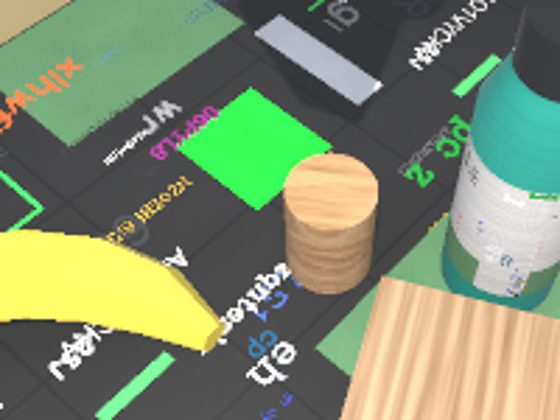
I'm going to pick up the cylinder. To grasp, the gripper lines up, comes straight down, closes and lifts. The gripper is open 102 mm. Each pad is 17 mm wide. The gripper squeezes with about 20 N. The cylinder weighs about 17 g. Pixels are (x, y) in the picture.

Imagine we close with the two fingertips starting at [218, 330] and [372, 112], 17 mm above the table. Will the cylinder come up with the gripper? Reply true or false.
true
